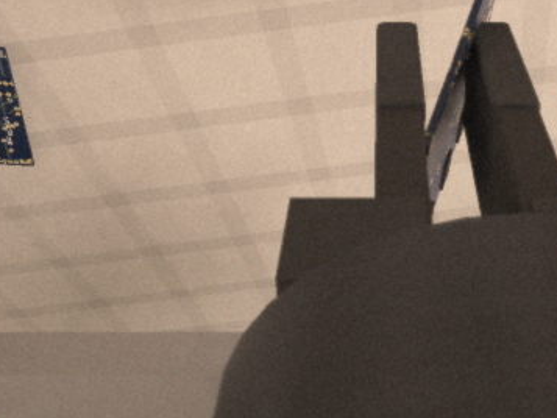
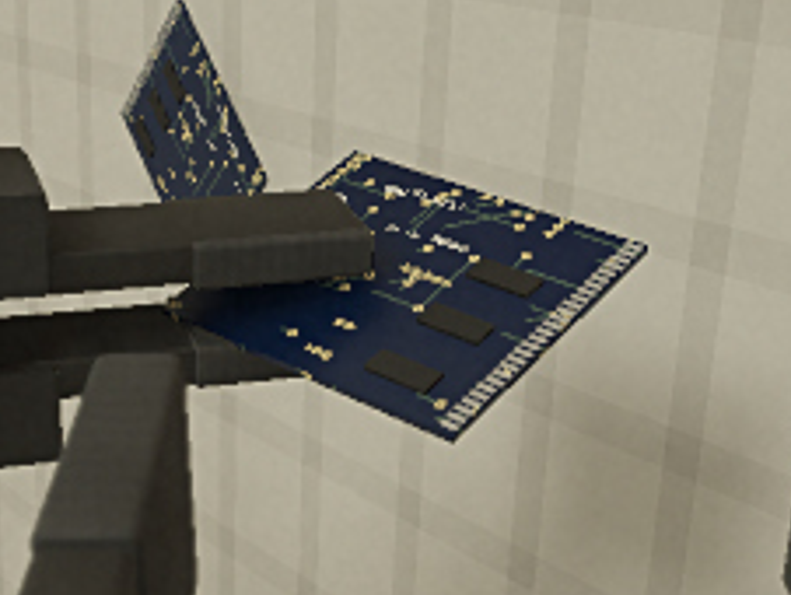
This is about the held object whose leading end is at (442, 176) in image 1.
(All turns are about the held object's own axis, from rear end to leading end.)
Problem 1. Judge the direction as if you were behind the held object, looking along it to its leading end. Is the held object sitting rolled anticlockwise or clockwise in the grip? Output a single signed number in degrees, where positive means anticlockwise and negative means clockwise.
-19.9
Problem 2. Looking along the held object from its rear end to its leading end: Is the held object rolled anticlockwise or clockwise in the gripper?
Clockwise
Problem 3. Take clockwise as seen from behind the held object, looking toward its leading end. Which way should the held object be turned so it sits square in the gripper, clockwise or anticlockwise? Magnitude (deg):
Anticlockwise, 19.9°
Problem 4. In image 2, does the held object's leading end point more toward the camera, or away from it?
Toward
